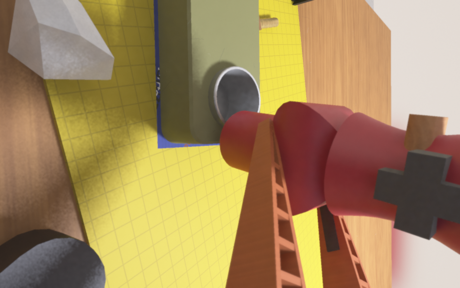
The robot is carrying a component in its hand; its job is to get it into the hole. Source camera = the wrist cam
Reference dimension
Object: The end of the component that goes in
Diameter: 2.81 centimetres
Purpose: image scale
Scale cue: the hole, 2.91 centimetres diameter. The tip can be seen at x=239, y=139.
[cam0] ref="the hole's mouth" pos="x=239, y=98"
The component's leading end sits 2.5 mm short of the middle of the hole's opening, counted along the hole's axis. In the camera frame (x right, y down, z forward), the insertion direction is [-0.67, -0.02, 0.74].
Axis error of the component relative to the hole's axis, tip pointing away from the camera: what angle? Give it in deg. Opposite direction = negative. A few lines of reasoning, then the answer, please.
If it were straight, the component would be seen about 44° from end-on
It's seen about 48° from end-on
Its back end leans 48 - 44 = 4° farther from the camera, so its tip points closer to the camera
Answer: -4
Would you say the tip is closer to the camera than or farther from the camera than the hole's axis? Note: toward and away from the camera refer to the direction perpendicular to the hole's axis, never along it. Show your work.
Tip at x=239, y=139, hole at x=239, y=98
Gap along the axis ≈ 2.5 mm
Pushed straight in, it lands at x=236, y=139
Its miss has a component of 5.6 px closer to the camera
Scale that way ≈ 1.47 px/mm
Offset = 5.6 / 1.47 = 3.8 mm
Answer: closer
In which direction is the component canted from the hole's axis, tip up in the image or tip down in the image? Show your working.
Tip at x=239, y=139
50 mm back along its center line: x=336, y=161
If it were straight, that would be at x=334, y=140
The difference has a component of 22.3 px down in the image
At about 2.7 px/mm, that's 22.3 / 2.7 = 8.3 mm
Its back end leans asin(8.3 / 50) = 10° that way, so its tip points up in the image
Answer: up
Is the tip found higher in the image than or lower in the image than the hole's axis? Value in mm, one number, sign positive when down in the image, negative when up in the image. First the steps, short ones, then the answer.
Tip at x=239, y=139, hole at x=239, y=98
Gap along the axis ≈ 2.5 mm
Pushed straight in, it lands at x=236, y=139
Its miss has a component of 40.3 px down in the image
Scale that way ≈ 2.04 px/mm
Offset = 40.3 / 2.04 = 19.8 mm
Answer: 19.8
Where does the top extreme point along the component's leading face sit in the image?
x=241, y=111
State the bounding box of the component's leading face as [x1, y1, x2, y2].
[219, 111, 257, 166]
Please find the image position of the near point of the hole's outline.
x=216, y=98
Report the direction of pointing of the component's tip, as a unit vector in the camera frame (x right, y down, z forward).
[-0.70, -0.18, 0.69]
